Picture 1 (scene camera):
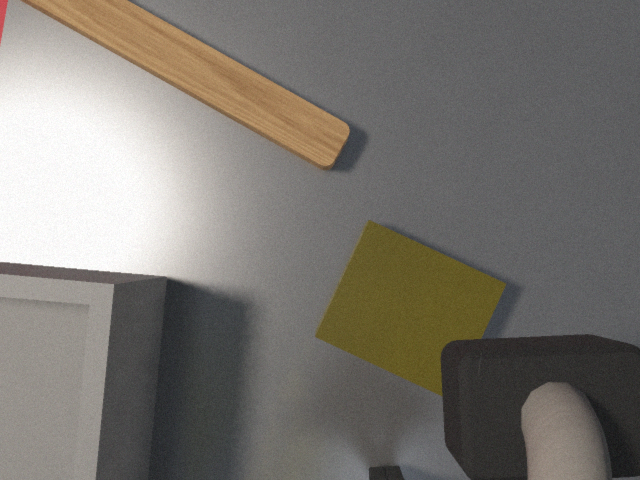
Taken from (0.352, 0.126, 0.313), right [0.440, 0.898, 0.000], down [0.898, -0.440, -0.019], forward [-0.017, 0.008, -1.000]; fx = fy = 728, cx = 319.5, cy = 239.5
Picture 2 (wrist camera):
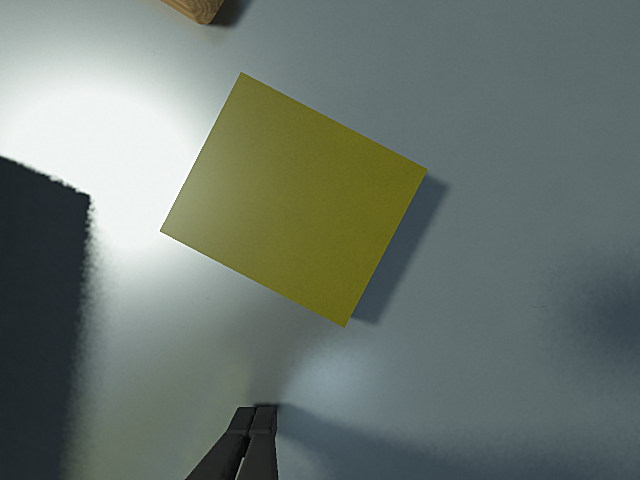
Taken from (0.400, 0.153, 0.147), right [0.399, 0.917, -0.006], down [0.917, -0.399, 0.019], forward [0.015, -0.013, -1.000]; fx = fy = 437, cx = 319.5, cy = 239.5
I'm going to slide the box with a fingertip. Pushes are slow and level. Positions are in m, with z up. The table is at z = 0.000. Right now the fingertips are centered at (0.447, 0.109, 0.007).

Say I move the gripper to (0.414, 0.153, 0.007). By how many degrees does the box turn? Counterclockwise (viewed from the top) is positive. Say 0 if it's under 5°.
19
